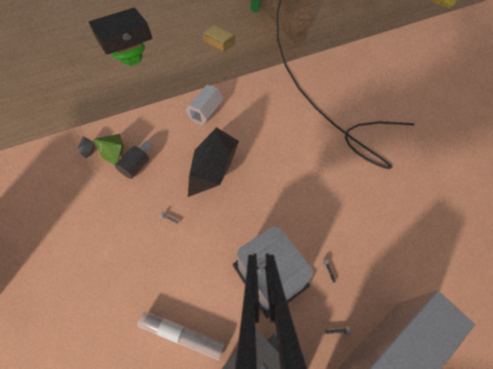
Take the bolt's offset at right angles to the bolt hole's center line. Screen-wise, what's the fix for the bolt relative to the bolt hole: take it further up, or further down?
Take it further up on the screen.

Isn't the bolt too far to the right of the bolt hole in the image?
No

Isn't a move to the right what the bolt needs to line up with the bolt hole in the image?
Yes

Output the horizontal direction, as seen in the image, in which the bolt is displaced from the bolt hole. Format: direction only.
left
